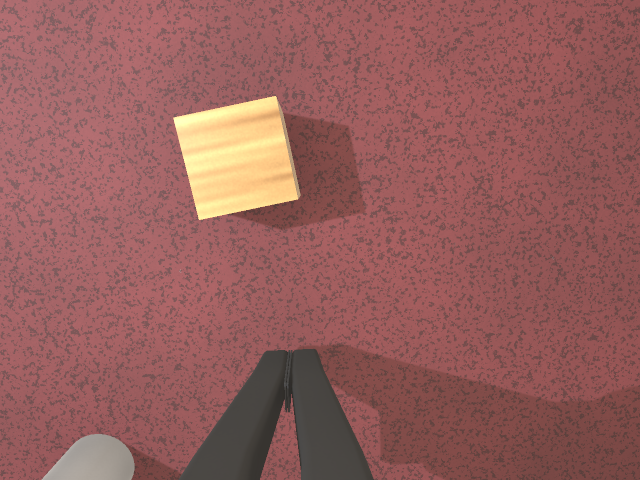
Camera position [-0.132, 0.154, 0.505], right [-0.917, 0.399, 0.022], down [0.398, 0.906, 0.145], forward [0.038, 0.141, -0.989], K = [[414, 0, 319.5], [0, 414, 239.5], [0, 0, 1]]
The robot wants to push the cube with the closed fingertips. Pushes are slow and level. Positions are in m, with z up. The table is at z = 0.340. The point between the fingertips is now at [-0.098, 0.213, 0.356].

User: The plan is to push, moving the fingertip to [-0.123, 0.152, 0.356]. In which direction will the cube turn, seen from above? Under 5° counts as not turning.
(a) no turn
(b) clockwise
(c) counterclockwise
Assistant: c
